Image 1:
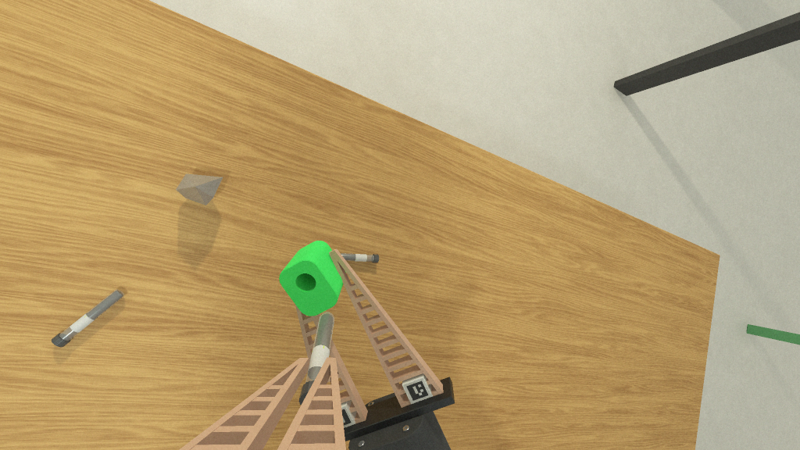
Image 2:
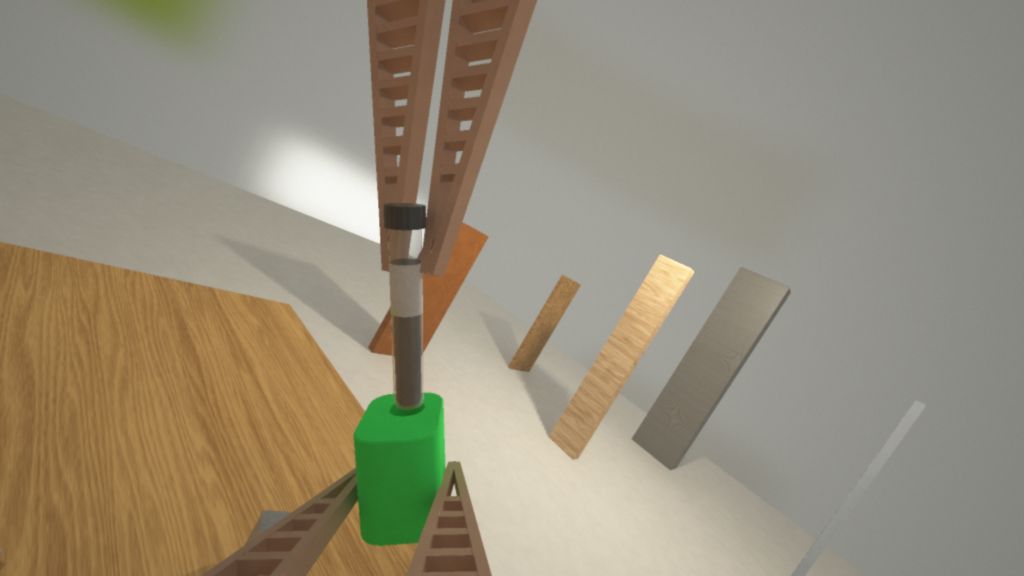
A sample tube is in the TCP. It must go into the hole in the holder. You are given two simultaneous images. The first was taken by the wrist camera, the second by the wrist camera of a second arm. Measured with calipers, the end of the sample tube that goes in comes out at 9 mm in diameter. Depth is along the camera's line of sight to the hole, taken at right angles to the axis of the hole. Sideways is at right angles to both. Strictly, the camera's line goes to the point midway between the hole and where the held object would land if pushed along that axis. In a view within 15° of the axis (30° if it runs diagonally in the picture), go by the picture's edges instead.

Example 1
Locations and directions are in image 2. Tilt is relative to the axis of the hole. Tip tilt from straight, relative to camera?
6° away from the camera.

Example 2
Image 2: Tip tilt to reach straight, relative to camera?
6° toward the camera.

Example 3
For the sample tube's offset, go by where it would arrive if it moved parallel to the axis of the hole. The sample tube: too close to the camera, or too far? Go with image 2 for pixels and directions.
Too close

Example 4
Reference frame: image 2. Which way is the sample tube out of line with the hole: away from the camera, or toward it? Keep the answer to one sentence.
It is out of line toward the camera.

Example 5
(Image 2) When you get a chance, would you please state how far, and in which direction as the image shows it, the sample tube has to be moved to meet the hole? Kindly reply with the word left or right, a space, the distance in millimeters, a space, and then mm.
left 0.8 mm

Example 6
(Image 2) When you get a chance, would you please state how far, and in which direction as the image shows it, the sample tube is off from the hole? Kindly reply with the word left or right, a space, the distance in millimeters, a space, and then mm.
right 0.8 mm
